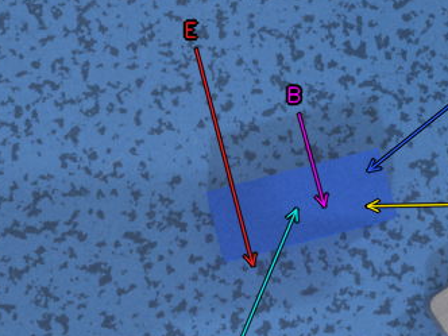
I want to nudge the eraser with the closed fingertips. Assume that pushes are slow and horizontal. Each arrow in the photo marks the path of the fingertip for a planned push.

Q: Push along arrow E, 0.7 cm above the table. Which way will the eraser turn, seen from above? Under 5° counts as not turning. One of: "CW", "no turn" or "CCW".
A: CCW
